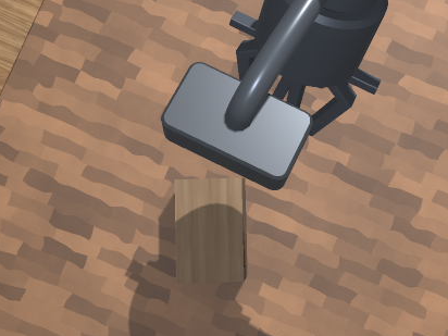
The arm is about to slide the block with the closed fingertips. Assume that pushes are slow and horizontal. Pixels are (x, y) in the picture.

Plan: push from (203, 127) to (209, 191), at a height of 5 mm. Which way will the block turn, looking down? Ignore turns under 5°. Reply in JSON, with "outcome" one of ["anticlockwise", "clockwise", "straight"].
{"outcome": "straight"}

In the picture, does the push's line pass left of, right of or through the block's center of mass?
Through it

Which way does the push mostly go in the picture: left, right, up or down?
down
